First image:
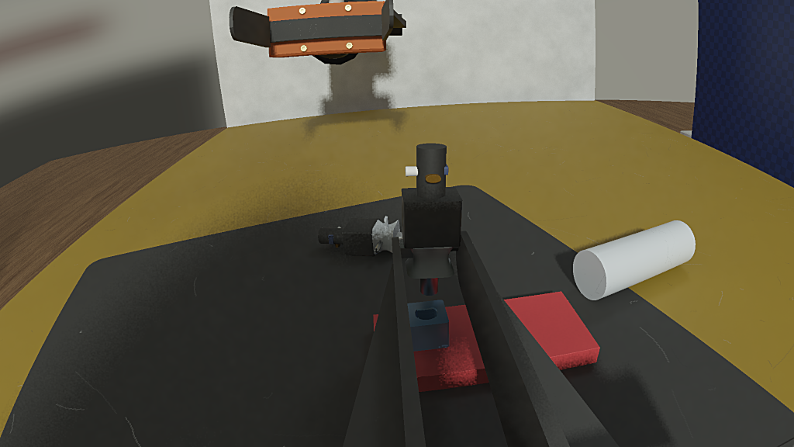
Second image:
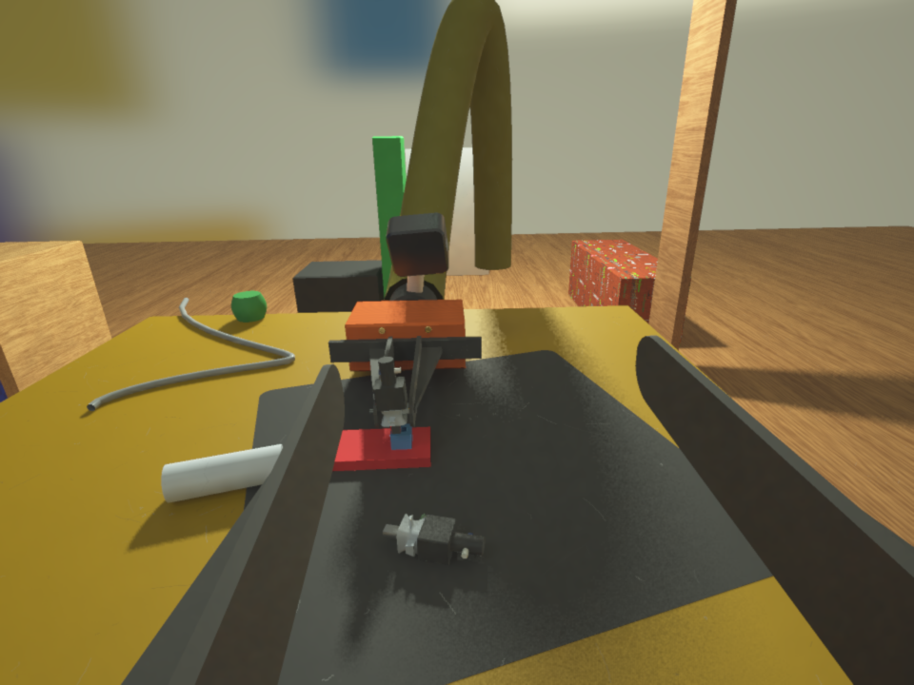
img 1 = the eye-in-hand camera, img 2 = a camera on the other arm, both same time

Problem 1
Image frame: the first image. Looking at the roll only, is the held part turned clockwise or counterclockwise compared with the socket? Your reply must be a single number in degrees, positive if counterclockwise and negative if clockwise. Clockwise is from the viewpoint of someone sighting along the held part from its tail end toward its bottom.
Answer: -1
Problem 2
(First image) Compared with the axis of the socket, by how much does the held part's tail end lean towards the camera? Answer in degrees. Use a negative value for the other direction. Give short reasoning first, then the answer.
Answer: Bottom at (429, 291)
30 mm back along its center line: (430, 201)
If it were straight, that would be at (424, 202)
The difference has a component of 1.0 px away from the camera
At about 1.3 px/mm, that's 1.0 / 1.3 = 0.8 mm
Its tail end leans asin(0.8 / 30) = 2° that way, so its bottom points towards the camera
Answer: -2
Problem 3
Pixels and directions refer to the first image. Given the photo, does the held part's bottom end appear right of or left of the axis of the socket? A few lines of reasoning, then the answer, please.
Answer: Bottom at (429, 291), socket at (426, 312)
Gap along the axis ≈ 2.9 mm
Pushed straight in, it lands at (429, 298)
Its miss has a component of 3.7 px right
Scale that way ≈ 3.21 px/mm
Offset = 3.7 / 3.21 = 1.2 mm
Answer: Right
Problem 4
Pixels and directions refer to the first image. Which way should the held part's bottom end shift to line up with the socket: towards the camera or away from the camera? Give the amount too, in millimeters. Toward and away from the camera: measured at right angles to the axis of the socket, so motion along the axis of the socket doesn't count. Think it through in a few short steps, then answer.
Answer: The first image: bottom at (429, 291), socket at (426, 312)
The second image: bottom at (396, 432), socket at (401, 429)
Let g be the gap along the axis, d the offset away from the first image's camera, and s the offset to the right in the first image
s ≈ 1.2 mm
In the first image it looks 6.8 mm out along the axis: 0.81 g + 0.59 d = 6.8
In the second image it looks -1.3 mm out along the axis: 0.85 g - 0.52 d + 0.11 s = -1.3
Solving: g = 2.9 mm, d = 7.5 mm
Answer: 7.5 mm towards
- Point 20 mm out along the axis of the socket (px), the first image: (423, 255)
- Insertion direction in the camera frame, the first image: [0.07, 0.90, 0.42]
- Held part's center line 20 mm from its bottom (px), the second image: (392, 402)
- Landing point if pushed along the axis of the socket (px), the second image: (396, 436)
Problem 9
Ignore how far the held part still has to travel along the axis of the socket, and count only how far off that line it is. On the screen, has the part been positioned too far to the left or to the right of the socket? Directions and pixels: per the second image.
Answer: It has been positioned too far to the left.
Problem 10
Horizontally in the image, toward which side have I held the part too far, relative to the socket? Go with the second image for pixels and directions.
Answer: The left.
